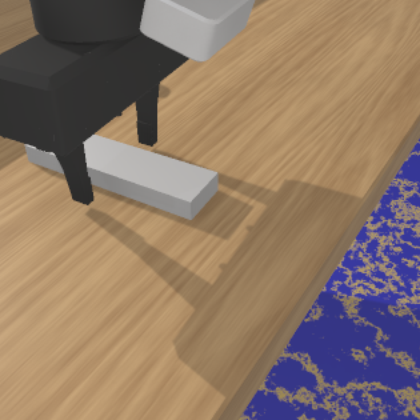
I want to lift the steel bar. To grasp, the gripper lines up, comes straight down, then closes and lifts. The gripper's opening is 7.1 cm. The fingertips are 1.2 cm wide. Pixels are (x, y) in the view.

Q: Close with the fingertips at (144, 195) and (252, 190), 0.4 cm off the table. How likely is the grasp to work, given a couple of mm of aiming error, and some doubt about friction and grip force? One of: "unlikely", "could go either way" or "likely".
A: unlikely
